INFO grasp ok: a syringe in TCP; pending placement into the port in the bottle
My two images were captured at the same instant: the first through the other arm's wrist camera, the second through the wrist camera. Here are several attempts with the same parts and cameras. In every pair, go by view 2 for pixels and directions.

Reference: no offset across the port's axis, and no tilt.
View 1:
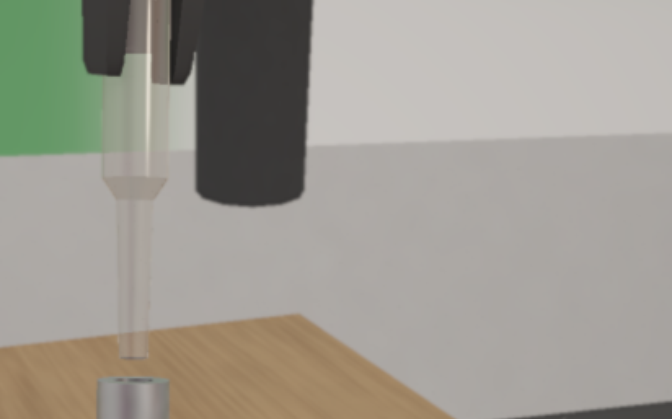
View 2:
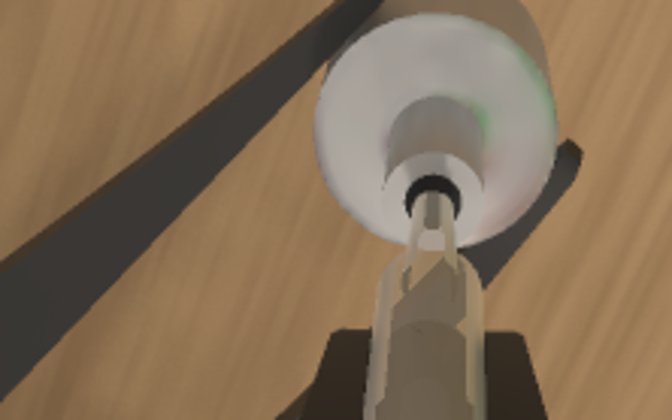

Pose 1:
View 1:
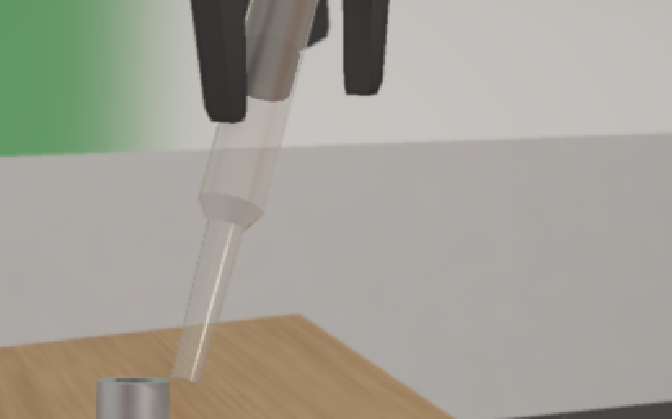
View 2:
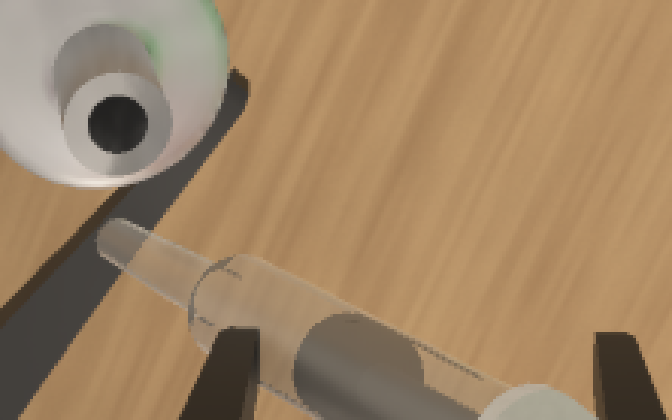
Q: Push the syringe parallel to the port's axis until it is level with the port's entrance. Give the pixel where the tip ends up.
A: (115, 236)

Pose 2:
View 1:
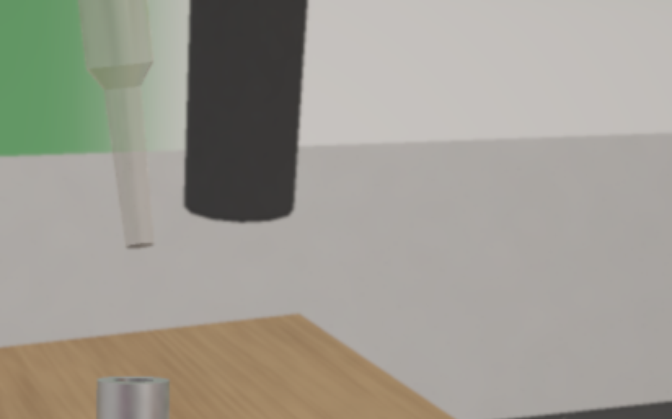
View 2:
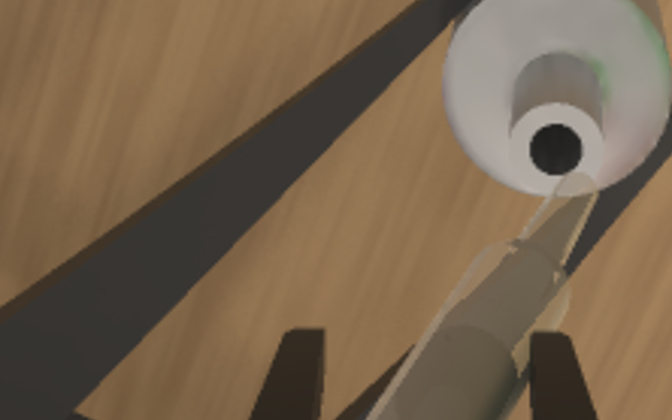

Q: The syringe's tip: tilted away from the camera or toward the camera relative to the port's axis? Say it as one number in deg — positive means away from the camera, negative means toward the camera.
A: -3

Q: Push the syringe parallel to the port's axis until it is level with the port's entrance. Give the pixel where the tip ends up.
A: (576, 138)
